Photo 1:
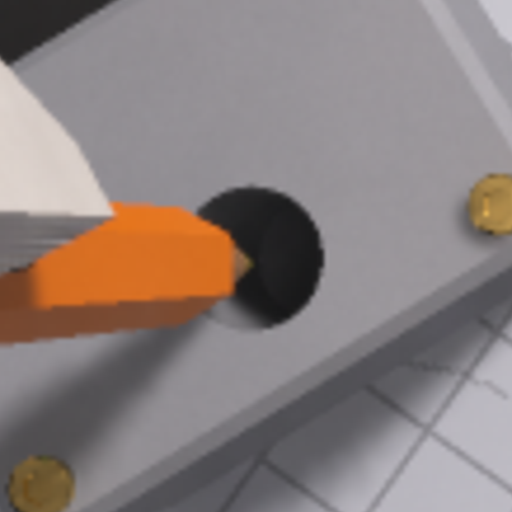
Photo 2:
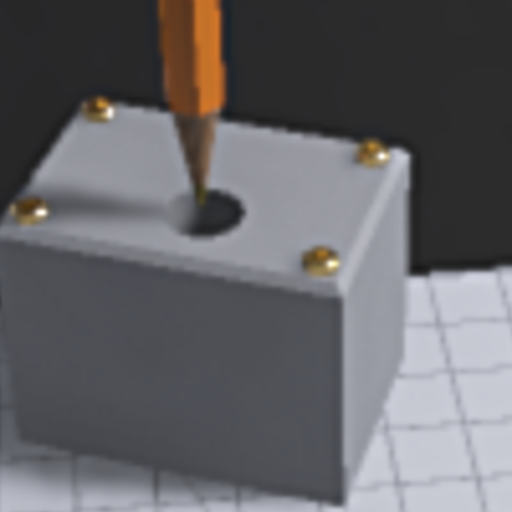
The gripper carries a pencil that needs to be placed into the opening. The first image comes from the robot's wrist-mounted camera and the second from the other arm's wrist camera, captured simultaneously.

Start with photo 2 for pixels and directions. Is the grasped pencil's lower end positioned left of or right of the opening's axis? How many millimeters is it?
left, 0.5 mm
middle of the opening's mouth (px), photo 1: (251, 258)
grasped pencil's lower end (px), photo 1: (246, 264)
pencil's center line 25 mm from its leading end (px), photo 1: (170, 266)
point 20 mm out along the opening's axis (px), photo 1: (193, 258)
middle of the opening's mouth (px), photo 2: (203, 213)
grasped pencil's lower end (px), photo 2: (200, 205)
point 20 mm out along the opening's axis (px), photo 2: (198, 117)
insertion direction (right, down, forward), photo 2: [0.01, 0.80, 0.60]
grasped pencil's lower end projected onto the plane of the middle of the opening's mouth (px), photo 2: (201, 214)
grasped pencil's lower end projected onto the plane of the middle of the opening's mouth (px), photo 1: (251, 264)
